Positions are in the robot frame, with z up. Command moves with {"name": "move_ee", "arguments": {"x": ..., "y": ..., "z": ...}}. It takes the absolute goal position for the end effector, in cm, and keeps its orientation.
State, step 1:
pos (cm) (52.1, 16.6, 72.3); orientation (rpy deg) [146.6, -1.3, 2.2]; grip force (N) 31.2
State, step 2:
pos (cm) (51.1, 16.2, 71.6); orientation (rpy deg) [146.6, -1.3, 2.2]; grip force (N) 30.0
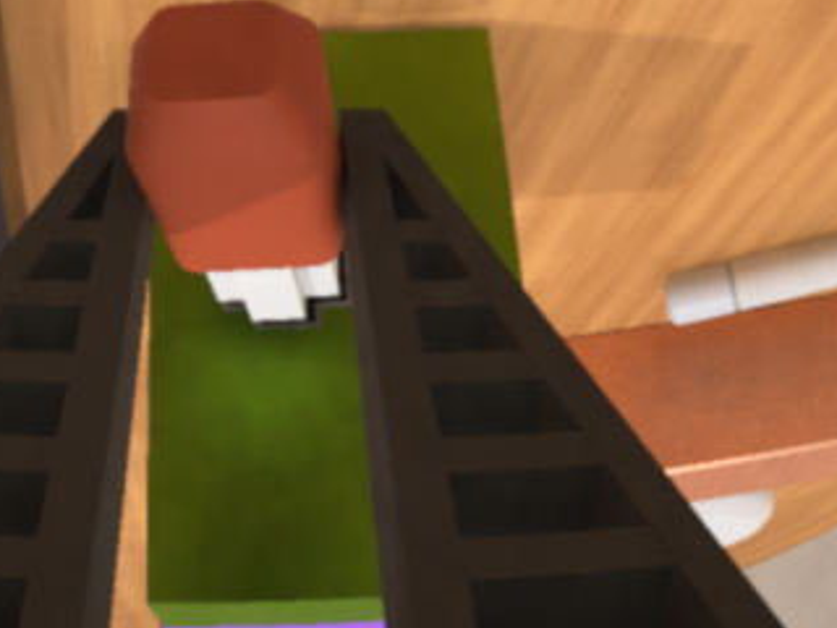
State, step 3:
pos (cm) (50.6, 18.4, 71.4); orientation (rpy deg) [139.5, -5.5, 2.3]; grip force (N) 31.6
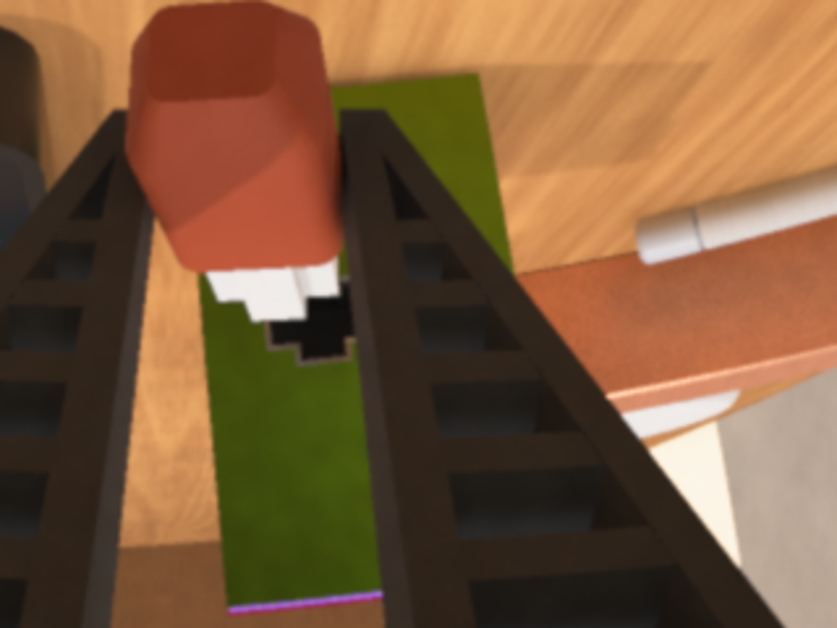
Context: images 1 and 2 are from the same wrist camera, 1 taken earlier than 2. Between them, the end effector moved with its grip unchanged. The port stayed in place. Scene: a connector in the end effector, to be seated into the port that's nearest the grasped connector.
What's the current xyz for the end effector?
(50.6, 18.4, 71.4)
